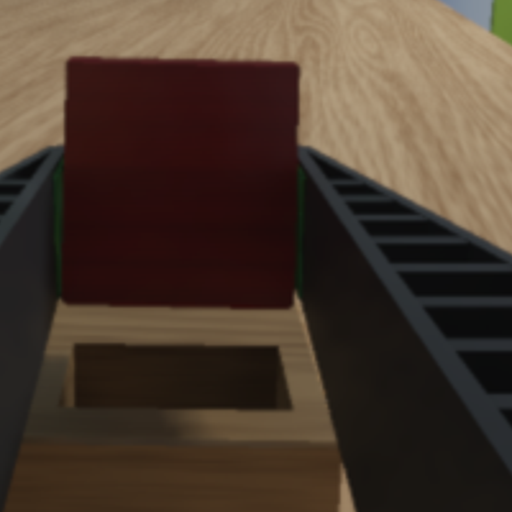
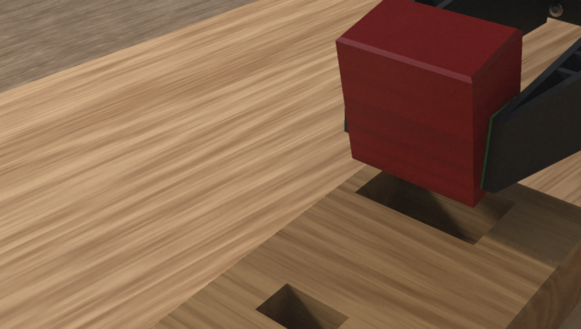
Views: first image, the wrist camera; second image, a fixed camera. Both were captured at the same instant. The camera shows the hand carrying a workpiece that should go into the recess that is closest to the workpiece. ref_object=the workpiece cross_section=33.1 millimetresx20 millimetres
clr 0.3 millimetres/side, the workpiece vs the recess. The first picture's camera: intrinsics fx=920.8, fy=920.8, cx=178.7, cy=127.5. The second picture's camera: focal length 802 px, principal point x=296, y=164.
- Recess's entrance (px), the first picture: x=176, y=374
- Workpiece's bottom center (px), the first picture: x=177, y=294
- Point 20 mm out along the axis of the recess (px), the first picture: x=178, y=251
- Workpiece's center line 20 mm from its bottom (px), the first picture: x=180, y=163
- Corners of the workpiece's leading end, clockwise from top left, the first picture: x=80, y=279, x=273, y=284, x=287, y=310, x=67, y=305
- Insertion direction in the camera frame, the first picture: [-0.02, 0.98, 0.22]
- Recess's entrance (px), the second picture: x=434, y=197
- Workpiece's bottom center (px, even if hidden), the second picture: x=433, y=159
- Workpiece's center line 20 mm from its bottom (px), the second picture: x=429, y=92
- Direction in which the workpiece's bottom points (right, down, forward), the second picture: [0.15, 0.74, 0.66]
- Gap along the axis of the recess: 12 mm
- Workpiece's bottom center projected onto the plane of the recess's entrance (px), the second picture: x=430, y=201
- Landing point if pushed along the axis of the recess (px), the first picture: x=175, y=368

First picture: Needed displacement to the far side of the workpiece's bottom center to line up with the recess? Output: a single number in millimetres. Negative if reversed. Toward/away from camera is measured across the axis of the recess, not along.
-2

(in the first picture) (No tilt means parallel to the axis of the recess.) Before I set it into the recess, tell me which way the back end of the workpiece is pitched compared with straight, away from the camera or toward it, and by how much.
Away from the camera by 10.6°

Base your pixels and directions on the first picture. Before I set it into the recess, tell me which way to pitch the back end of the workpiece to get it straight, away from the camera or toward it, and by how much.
Toward the camera by 10.6°

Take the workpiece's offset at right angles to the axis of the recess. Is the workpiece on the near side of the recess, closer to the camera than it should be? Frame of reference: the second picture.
Yes

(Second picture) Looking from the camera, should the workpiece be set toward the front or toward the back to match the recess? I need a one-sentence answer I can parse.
It should be set toward the back.
